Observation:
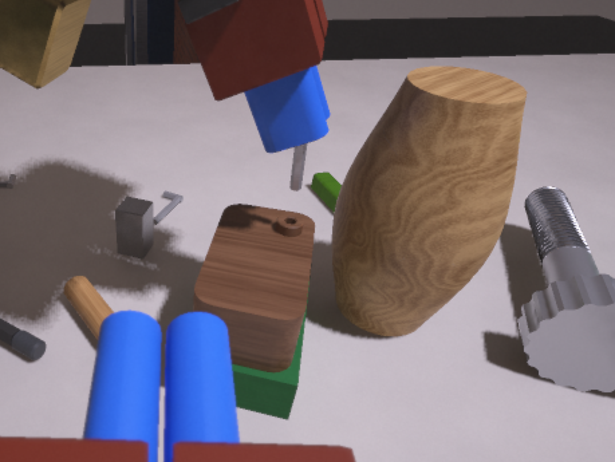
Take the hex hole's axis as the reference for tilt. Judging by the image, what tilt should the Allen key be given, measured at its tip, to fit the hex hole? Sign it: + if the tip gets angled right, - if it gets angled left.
-4°
